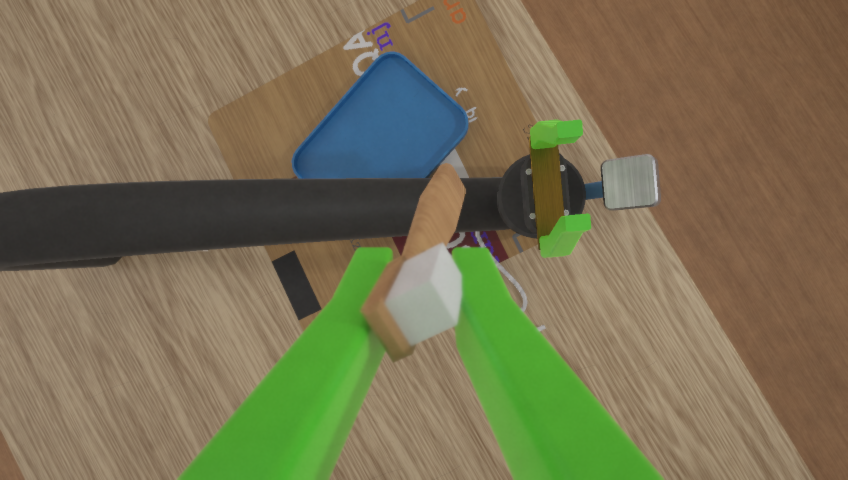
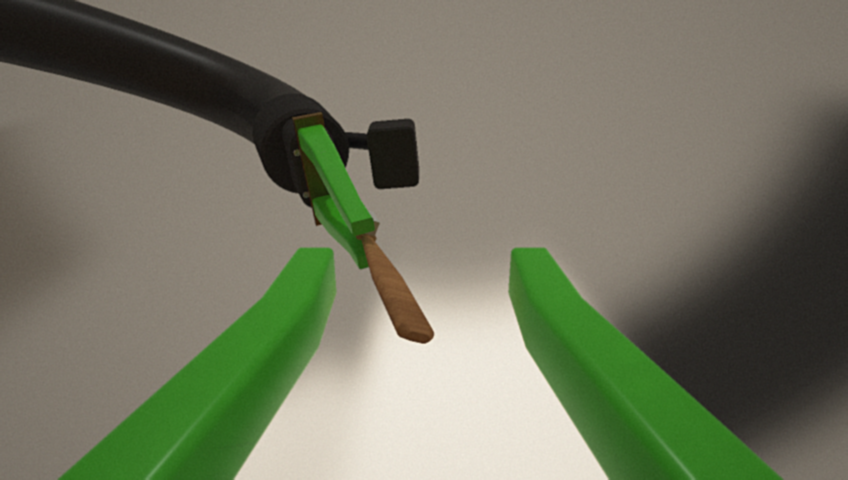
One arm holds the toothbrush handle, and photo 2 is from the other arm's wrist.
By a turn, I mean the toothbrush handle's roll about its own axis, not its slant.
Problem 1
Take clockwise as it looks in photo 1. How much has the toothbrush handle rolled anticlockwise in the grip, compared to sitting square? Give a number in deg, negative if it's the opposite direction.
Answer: +30.1

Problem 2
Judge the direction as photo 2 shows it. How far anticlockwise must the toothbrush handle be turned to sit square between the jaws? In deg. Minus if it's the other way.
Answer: +30.1

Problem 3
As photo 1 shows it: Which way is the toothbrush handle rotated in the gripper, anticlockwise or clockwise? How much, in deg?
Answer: Anticlockwise, 30.1 degrees
